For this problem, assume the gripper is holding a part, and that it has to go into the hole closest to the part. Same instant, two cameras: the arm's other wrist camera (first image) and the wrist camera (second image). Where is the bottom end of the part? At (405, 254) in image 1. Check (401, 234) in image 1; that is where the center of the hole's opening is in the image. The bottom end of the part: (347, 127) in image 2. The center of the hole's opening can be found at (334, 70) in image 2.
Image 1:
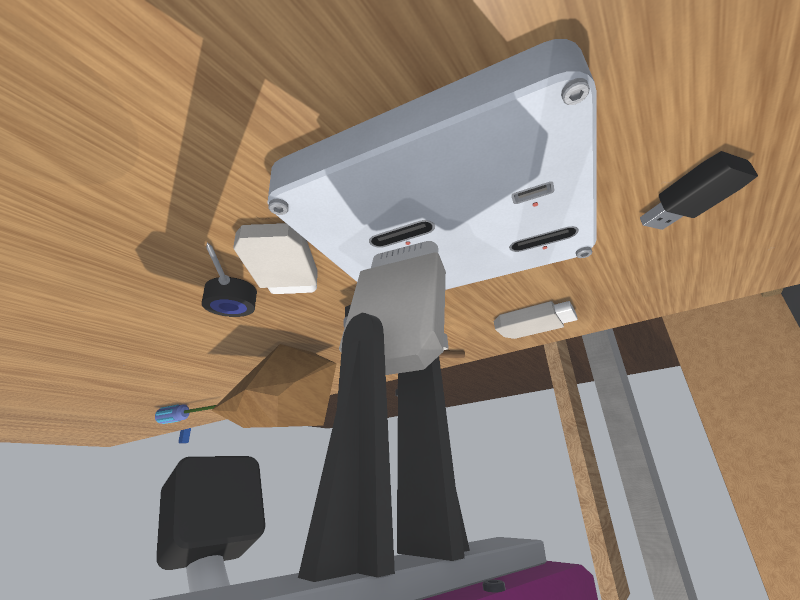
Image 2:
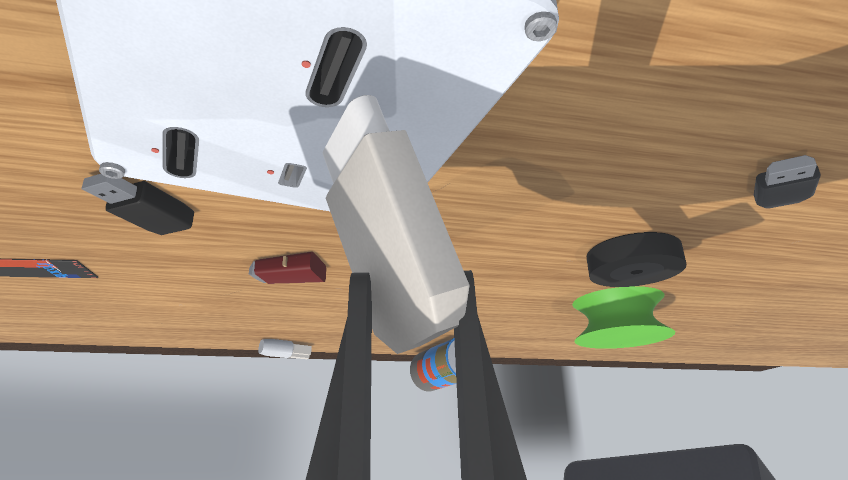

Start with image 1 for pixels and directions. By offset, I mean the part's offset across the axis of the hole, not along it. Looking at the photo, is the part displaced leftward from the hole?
No

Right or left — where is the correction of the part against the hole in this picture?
Left
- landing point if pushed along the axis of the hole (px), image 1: (403, 226)
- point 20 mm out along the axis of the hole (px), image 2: (329, 144)

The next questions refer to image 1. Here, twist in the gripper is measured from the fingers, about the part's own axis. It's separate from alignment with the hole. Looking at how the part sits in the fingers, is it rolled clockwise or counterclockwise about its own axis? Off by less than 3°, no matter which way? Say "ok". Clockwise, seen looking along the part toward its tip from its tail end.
clockwise
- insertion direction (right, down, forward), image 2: [-0.02, -0.91, 0.41]
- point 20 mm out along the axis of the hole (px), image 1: (404, 279)

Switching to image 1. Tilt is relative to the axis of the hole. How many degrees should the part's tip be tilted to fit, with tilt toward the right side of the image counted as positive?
-8°

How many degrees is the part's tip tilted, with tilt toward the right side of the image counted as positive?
8°

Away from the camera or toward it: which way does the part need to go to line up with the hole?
away

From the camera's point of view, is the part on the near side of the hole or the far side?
The near side.

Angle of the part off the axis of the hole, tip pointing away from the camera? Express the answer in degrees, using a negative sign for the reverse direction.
21
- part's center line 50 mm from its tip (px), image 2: (427, 335)
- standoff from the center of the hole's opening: 12.6 mm
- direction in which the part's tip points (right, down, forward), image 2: [-0.36, -0.90, 0.24]
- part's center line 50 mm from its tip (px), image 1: (387, 364)
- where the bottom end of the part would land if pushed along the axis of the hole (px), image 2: (349, 83)
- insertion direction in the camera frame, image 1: [-0.05, -0.90, 0.44]

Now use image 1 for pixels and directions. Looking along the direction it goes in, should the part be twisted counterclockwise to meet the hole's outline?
Yes.

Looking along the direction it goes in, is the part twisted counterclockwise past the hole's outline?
No.

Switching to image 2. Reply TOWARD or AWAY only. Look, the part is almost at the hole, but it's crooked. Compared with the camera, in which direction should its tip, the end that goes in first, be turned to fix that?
AWAY
